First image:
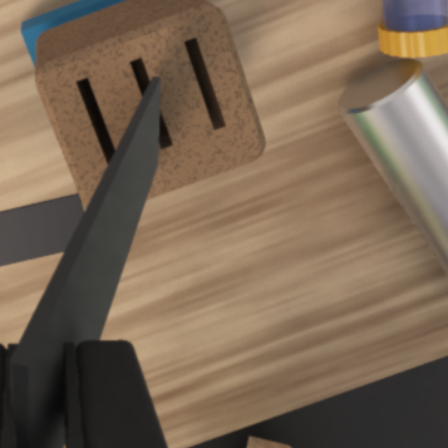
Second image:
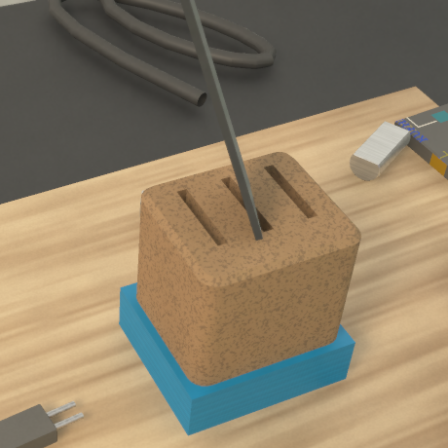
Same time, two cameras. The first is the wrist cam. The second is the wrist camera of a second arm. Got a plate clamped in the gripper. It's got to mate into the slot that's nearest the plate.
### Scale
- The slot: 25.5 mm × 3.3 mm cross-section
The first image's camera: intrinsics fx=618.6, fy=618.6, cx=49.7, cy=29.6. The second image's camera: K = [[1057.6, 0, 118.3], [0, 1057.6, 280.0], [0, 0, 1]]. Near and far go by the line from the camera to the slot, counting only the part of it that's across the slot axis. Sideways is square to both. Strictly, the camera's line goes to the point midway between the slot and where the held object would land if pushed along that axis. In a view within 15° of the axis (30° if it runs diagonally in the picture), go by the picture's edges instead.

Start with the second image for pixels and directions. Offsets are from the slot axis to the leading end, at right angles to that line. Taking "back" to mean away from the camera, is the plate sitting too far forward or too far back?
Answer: too far forward
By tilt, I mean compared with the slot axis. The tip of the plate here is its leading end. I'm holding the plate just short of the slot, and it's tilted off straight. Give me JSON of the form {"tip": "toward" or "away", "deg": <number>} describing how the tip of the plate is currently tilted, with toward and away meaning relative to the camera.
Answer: {"tip": "away", "deg": 7.5}
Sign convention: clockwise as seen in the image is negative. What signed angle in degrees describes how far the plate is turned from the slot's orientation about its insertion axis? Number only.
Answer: -20.4
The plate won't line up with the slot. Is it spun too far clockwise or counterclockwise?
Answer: It's spun 20.4° too far clockwise.
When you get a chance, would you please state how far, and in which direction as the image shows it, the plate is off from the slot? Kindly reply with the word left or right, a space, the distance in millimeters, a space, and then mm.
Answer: right 2 mm
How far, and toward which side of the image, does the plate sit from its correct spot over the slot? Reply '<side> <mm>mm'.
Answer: right 2mm
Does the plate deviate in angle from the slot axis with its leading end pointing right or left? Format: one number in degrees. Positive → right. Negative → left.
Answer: 17.7
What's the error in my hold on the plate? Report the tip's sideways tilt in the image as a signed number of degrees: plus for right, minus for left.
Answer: 17.7°
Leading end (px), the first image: (155, 121)
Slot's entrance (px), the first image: (151, 104)
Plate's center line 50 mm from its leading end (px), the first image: (115, 221)
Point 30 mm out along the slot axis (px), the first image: (177, 148)
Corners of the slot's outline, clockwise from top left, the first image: (129, 61), (141, 57), (173, 145), (161, 149)
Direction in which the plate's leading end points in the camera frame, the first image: [0.31, -0.23, 0.92]
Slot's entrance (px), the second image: (246, 203)
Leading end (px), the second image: (252, 210)
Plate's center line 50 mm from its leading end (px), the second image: (211, 76)
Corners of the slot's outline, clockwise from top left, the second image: (220, 179), (230, 176), (273, 229), (263, 232)
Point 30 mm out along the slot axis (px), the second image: (258, 118)
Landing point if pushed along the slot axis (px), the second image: (252, 213)
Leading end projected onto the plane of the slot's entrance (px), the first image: (154, 119)
